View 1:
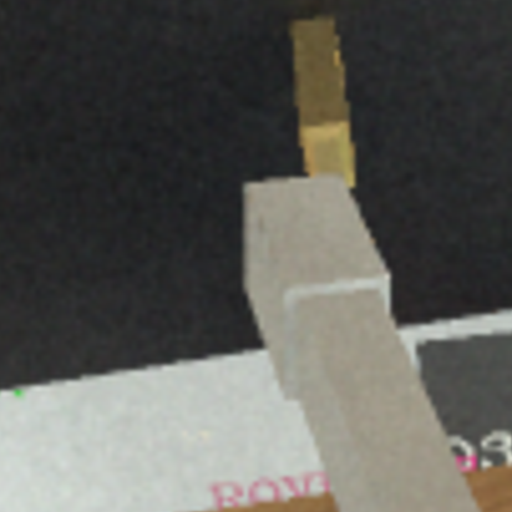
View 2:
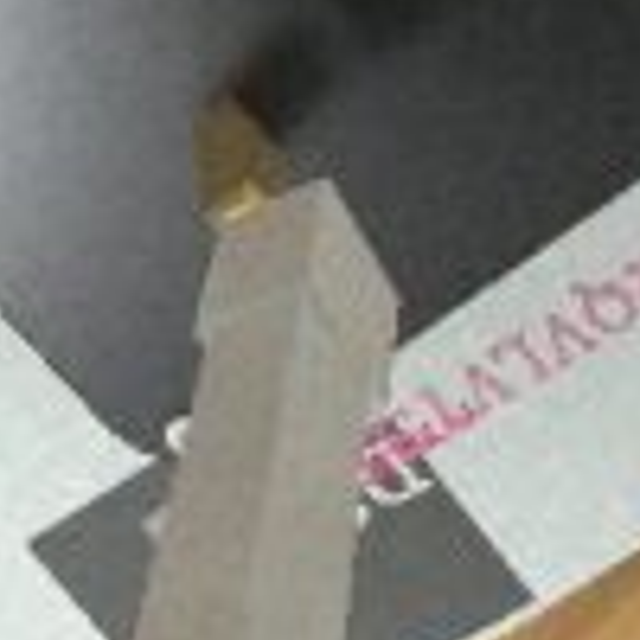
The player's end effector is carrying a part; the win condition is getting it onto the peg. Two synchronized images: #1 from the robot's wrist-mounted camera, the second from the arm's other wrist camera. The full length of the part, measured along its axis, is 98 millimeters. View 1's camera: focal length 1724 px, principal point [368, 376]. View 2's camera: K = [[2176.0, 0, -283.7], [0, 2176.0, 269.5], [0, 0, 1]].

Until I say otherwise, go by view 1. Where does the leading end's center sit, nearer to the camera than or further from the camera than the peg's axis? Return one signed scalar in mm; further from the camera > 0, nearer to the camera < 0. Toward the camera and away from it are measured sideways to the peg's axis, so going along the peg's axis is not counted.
0.1
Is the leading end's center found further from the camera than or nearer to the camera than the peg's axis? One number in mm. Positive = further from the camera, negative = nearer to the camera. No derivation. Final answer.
0.1
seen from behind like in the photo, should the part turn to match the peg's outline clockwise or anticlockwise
anticlockwise
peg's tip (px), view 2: [255, 234]
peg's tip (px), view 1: [328, 163]
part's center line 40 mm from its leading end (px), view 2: [250, 594]
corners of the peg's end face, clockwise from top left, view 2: [221, 219], [246, 200], [289, 248], [263, 267]
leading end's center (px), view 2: [309, 261]
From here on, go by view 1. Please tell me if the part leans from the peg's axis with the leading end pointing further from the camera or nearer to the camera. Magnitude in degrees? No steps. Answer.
nearer, 1.3°
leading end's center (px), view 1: [292, 232]
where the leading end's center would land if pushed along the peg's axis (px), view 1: [288, 166]
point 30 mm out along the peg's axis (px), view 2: [290, 411]
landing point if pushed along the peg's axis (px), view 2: [296, 207]
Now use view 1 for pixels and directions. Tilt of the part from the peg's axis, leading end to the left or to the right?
left
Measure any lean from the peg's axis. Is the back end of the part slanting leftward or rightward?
It slants rightward.
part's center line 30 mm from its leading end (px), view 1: [385, 461]
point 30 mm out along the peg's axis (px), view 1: [348, 368]
